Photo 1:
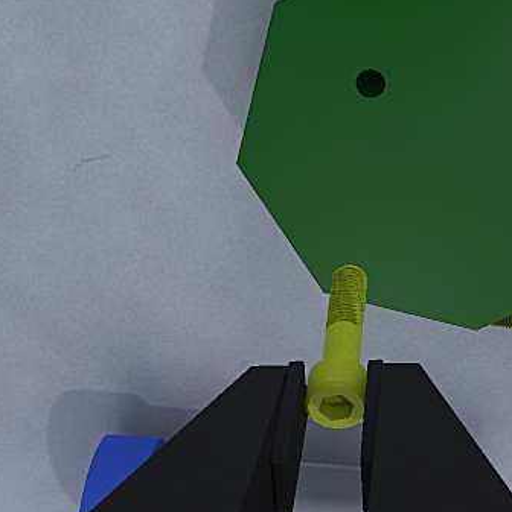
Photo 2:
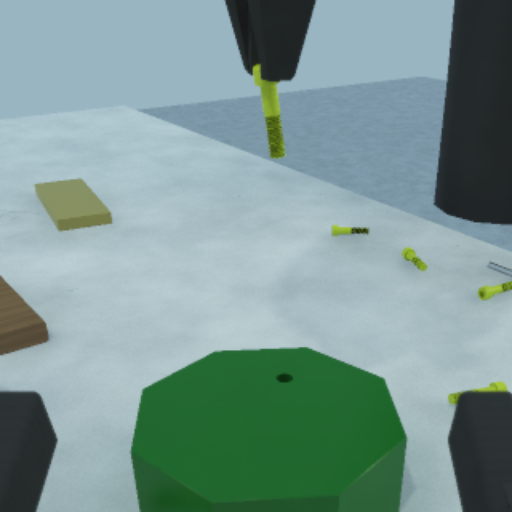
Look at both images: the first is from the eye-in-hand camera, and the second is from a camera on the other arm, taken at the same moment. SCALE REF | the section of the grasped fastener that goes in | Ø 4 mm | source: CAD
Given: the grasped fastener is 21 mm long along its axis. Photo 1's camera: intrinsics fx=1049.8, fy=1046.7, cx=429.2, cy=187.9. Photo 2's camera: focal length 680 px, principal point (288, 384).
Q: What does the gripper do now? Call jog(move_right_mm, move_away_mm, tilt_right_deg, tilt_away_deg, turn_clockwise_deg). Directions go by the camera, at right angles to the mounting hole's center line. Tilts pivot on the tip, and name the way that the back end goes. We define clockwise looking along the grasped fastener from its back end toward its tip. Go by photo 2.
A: jog(1.3, 0.8, 7, 2, 0)
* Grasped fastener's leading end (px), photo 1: (349, 278)
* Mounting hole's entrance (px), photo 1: (370, 83)
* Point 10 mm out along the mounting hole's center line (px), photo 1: (367, 103)
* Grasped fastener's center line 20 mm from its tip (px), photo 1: (336, 401)
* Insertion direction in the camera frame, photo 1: [-0.01, -0.41, 0.91]
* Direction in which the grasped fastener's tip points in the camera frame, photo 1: [0.00, -0.53, 0.85]
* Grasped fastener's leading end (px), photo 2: (277, 156)
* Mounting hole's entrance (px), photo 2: (284, 378)
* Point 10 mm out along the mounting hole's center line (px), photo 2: (284, 348)
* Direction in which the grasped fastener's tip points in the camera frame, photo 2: [0.13, 0.82, 0.56]
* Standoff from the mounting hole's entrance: 64.6 mm
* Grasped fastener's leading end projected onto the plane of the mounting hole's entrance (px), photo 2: (280, 379)
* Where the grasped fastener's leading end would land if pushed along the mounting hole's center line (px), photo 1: (372, 92)
